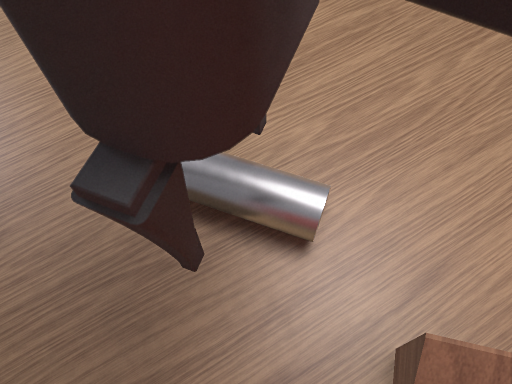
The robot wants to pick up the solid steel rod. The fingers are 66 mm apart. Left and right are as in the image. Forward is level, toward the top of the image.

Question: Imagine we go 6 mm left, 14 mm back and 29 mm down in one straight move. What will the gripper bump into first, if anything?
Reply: The solid steel rod
